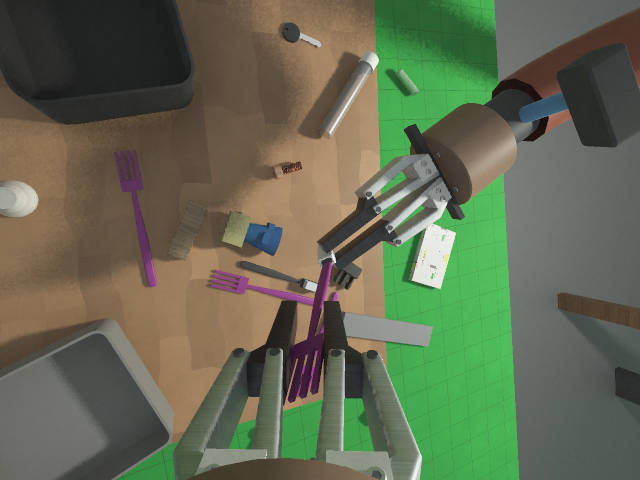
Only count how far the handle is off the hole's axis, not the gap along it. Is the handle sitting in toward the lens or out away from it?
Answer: out

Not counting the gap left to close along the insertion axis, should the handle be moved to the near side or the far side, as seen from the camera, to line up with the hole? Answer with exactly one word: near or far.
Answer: near

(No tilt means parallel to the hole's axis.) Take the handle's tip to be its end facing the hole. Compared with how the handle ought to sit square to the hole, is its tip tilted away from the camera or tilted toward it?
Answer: Toward it

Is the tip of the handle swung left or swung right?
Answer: It's swung right.

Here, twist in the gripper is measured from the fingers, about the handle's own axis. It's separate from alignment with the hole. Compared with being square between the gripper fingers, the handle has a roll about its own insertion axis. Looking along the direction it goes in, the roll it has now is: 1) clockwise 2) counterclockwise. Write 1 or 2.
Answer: 2

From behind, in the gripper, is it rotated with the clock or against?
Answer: against

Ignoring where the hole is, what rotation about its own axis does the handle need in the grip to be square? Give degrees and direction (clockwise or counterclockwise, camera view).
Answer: 30.5° clockwise
